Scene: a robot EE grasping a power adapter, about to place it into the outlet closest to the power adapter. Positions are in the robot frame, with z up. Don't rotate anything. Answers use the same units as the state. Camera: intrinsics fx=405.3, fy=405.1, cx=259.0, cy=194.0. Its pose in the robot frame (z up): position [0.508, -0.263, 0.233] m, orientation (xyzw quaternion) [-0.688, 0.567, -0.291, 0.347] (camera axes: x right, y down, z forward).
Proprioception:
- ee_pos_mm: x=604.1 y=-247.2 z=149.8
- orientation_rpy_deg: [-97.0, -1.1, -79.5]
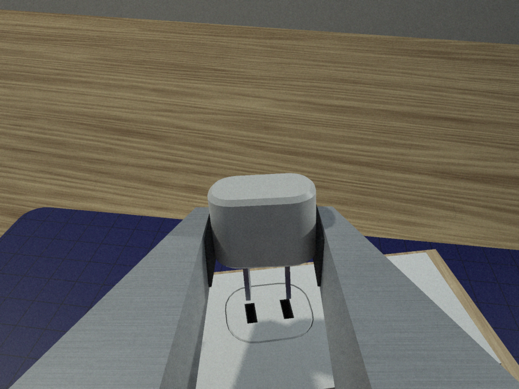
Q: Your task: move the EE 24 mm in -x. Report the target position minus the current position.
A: x=-24.0 y=0.0 z=0.0
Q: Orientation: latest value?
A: [-97.0, -1.1, -79.5]
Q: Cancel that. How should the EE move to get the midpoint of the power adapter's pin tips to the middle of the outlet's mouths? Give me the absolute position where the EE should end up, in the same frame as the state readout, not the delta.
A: x=608.4 y=-246.9 z=135.8
